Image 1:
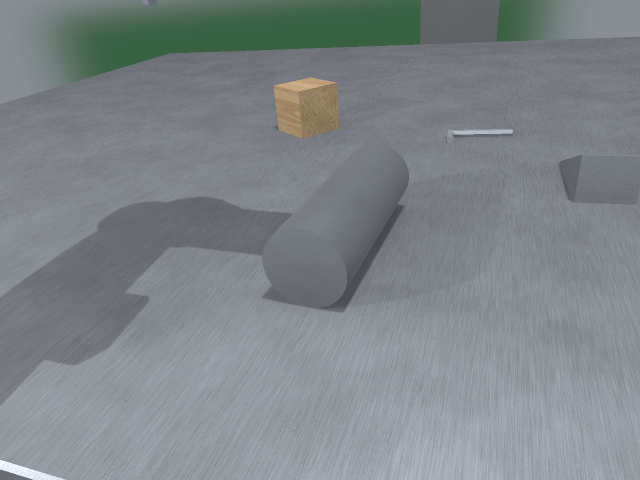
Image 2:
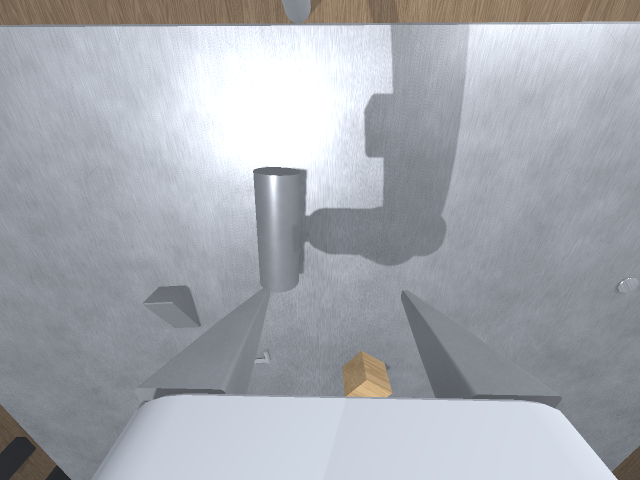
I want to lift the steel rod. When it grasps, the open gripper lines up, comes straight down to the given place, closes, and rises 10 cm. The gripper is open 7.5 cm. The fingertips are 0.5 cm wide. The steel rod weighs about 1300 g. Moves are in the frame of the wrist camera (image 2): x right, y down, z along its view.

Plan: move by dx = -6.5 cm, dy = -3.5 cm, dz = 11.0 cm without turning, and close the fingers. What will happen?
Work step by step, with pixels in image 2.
Open fingertips: [228, 234] and [302, 235]
Their height above the table: 1.7 cm
Way in: clear.
The fingers overlap it by 2.5 cm from their tips.
Width at the pads: 4.1 cm
Once gripped, the pads press on it head-on.
Weight: about 1300 g
Center of mass: [278, 231], 0.6 cm horizontally from the middle of where it's gripped
The pads can hold that.
Answer: It's held firmly, and lifts cleanly.

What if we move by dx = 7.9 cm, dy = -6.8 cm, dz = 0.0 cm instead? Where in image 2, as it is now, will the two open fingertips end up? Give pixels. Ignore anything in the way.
[409, 171] and [540, 174]

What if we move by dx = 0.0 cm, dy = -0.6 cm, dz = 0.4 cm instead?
[271, 279] and [399, 282]

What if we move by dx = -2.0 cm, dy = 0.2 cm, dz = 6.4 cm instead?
[262, 276] and [351, 278]

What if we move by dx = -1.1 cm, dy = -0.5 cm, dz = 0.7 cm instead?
[253, 279] and [378, 282]

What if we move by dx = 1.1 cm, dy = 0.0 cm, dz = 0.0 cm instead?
[289, 290] and [420, 293]

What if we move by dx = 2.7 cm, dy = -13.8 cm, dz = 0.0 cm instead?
[317, 48] and [448, 51]

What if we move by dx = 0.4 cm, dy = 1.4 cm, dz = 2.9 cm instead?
[284, 302] and [392, 305]

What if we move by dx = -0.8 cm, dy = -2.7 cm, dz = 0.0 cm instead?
[255, 243] and [386, 246]
